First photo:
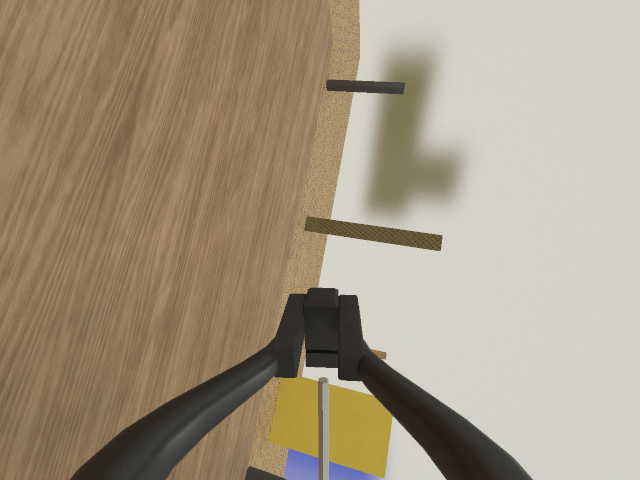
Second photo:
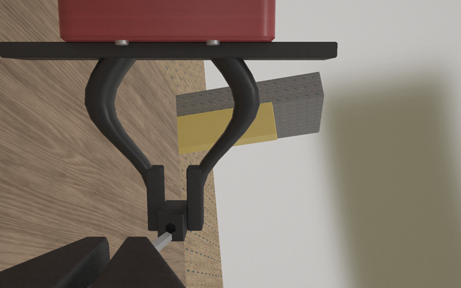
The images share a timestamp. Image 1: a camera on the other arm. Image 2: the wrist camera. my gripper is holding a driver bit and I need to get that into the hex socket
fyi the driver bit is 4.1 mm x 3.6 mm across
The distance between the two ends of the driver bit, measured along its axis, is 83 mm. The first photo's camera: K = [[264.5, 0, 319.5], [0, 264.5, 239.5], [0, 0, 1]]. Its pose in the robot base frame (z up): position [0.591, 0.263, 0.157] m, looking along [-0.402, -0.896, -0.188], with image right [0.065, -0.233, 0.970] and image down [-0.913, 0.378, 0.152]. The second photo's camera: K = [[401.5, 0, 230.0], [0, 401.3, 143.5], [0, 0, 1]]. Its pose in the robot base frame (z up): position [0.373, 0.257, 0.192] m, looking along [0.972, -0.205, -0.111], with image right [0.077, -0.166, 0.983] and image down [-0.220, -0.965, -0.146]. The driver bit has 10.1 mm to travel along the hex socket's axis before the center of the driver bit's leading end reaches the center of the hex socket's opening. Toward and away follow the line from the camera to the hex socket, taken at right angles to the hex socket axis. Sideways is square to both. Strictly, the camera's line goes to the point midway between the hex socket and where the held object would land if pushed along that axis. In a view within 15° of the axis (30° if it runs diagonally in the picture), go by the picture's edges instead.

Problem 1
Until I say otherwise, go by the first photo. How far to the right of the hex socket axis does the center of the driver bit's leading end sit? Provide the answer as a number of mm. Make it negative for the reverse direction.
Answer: 0.1

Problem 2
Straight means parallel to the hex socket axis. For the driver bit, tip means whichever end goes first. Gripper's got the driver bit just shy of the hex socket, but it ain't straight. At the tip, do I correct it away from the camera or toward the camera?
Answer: Toward

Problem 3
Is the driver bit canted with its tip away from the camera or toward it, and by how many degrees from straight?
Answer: Tip away from the camera, 13°
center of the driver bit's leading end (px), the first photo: (323, 379)
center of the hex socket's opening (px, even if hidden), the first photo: (322, 356)
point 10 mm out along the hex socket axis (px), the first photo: (322, 379)
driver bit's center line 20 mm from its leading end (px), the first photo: (323, 433)
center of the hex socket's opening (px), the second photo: (170, 228)
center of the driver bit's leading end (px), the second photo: (167, 237)
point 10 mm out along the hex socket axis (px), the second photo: (166, 237)
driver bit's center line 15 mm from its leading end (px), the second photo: (160, 242)
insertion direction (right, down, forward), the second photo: [-0.01, -0.11, 0.99]
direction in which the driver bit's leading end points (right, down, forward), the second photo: [-0.02, 0.12, 0.99]
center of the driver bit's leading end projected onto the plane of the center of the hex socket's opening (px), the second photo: (170, 228)
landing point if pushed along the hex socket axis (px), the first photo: (323, 356)
